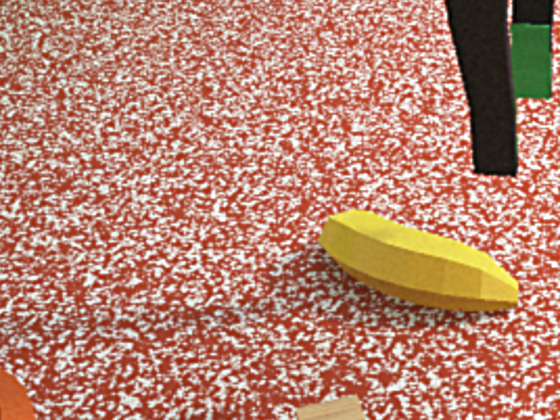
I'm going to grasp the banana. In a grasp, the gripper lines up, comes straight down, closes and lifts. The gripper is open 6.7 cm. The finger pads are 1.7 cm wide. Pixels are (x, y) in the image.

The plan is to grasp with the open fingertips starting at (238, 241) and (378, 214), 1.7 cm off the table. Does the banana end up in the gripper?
No
